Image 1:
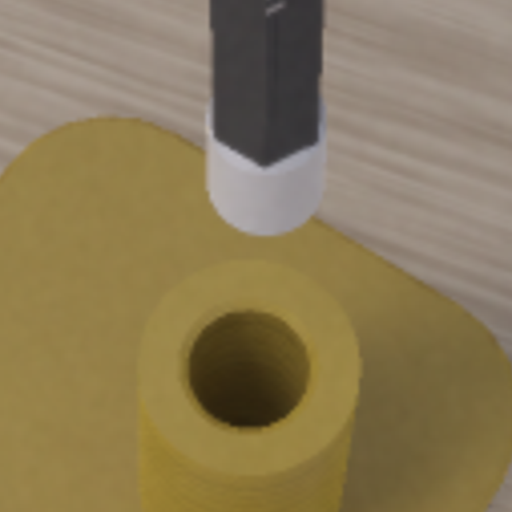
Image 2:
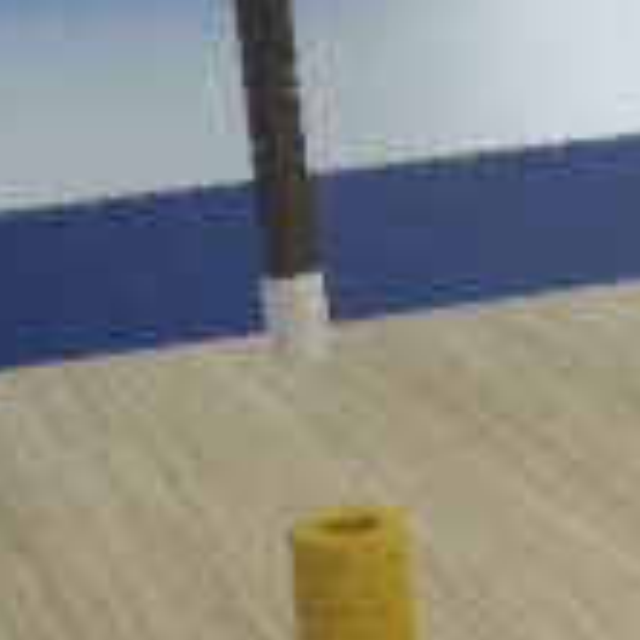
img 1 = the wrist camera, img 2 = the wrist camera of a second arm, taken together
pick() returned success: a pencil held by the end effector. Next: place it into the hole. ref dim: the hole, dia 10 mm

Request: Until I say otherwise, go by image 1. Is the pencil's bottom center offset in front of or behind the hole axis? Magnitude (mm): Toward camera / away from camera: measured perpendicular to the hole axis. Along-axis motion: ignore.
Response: 5 mm behind

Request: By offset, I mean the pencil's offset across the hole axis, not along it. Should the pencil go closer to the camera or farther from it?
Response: Closer
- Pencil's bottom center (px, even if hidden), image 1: (266,186)
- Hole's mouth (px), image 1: (249,366)
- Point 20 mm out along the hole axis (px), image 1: (255,282)
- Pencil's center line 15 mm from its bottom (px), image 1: (267,102)
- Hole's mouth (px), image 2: (347,523)
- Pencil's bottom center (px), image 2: (300,360)
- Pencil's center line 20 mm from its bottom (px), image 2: (285,223)
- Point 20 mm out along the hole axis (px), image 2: (336,393)
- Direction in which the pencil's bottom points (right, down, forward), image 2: [0.09, 0.90, 0.42]
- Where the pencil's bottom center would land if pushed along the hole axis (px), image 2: (315,531)
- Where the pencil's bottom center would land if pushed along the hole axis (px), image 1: (257,301)

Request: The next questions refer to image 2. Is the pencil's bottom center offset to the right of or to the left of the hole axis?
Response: Left

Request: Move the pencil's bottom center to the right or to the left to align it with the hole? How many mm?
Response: 5 mm right
